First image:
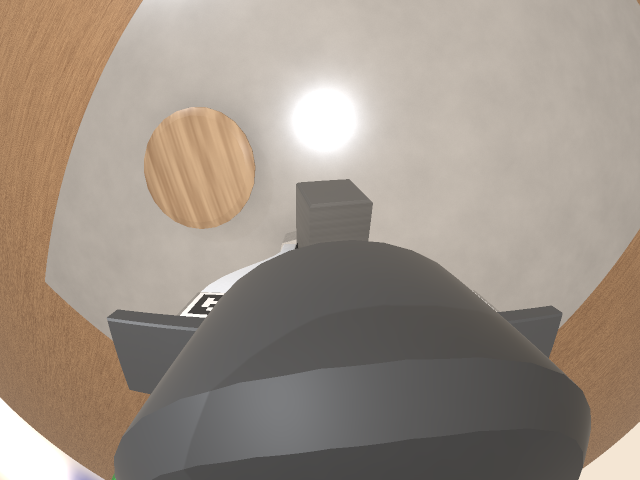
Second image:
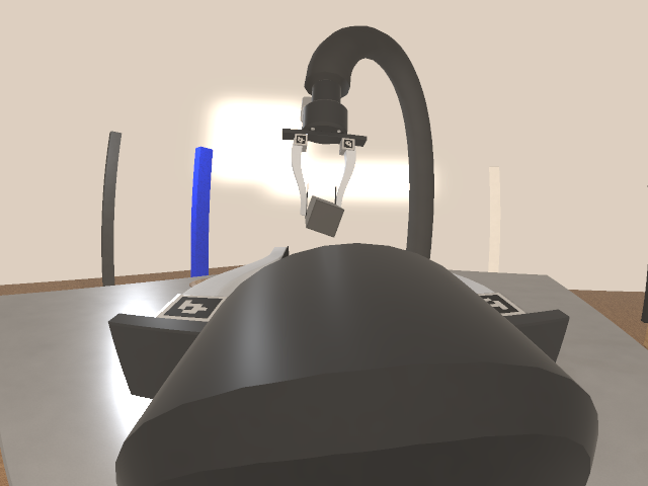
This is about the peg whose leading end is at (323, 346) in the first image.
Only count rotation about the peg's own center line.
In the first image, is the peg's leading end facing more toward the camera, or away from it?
away
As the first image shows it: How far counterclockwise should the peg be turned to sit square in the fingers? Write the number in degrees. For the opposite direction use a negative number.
-15.5
